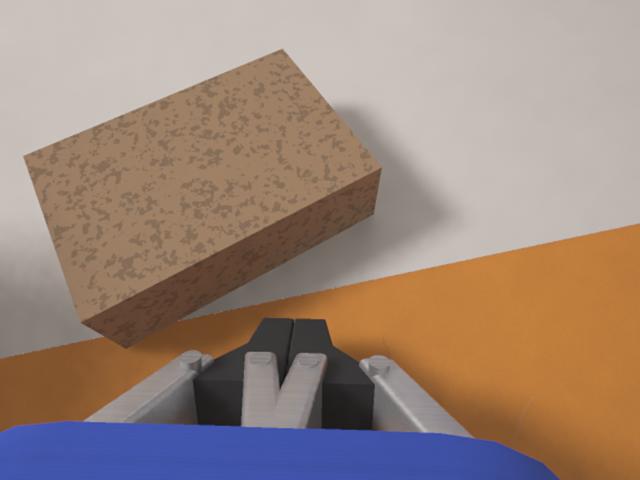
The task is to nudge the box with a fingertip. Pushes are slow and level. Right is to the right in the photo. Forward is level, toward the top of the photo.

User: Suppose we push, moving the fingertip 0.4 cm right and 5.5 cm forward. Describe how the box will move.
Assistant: It slides, and turns counterclockwise by about 25° (seen from above).

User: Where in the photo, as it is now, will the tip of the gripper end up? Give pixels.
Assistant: (311, 179)

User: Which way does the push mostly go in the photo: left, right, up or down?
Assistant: up

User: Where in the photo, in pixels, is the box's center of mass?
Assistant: (210, 187)

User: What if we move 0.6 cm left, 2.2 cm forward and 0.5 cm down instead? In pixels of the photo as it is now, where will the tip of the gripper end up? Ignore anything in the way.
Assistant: (278, 277)
